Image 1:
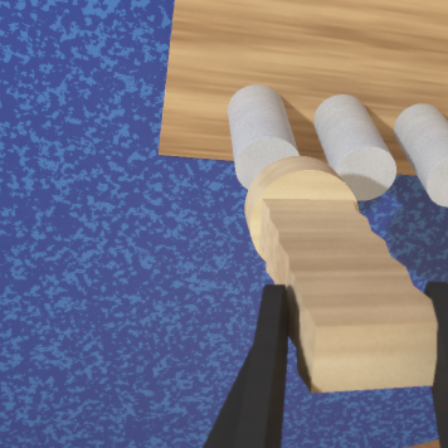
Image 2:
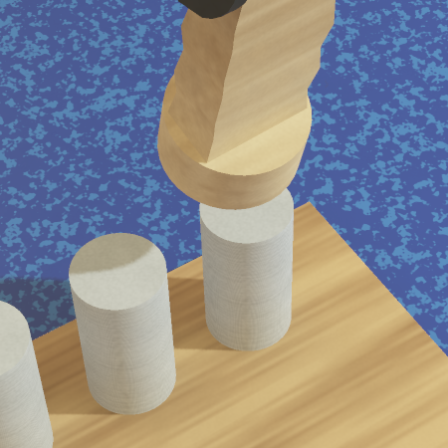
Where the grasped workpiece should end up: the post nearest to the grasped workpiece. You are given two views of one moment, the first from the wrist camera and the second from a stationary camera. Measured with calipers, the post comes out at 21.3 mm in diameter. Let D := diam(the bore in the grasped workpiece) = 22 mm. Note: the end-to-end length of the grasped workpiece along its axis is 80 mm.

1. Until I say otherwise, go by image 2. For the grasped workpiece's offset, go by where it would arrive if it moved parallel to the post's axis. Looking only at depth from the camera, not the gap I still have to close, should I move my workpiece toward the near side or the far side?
Toward the far side.
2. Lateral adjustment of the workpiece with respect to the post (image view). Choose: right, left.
Right
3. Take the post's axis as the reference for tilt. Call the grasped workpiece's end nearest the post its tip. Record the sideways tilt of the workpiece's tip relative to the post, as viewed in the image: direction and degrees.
Left, 8°
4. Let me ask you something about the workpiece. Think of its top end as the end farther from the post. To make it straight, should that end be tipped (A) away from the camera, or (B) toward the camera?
A
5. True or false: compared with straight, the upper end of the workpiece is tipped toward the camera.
True
